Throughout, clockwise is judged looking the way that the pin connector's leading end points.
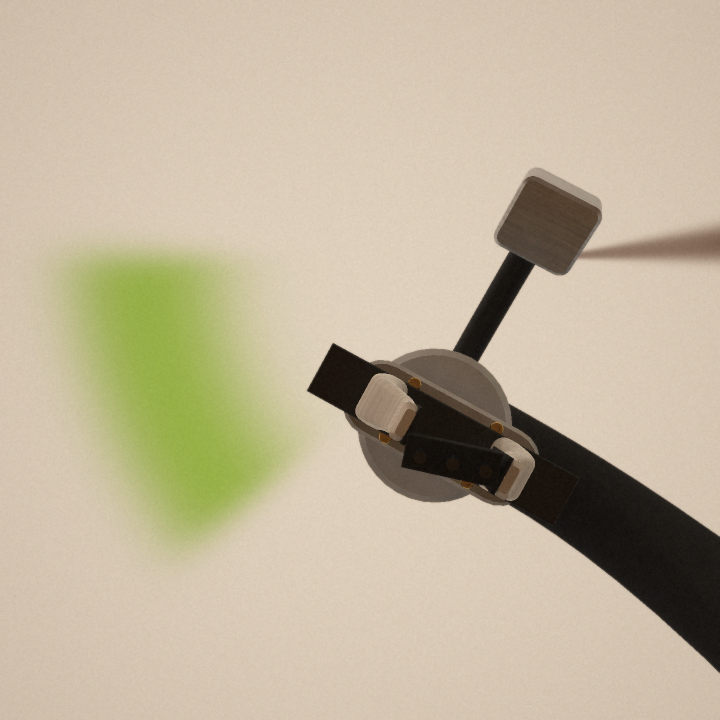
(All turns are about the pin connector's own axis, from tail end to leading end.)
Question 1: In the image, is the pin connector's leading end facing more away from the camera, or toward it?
toward

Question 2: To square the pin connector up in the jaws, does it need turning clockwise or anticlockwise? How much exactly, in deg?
anticlockwise, 17 deg
